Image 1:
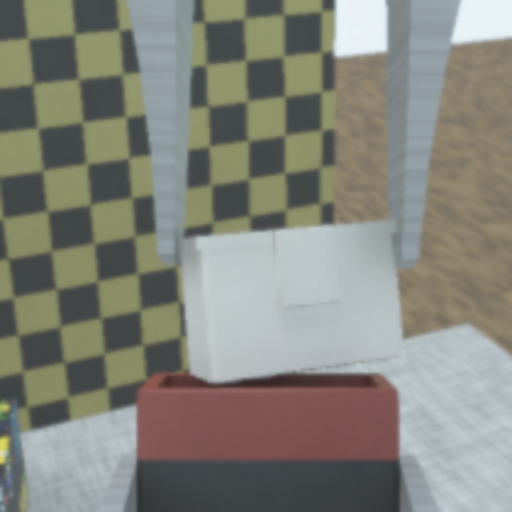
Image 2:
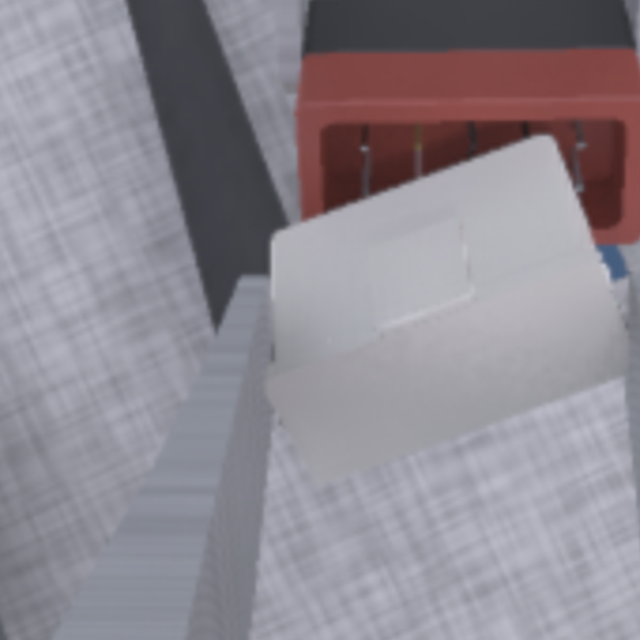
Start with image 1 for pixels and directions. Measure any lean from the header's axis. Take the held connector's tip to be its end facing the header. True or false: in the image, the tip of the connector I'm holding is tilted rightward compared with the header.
True
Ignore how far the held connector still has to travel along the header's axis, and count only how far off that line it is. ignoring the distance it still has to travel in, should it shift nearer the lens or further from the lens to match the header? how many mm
nearer the lens, 6.0 mm
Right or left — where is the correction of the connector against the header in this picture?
Left
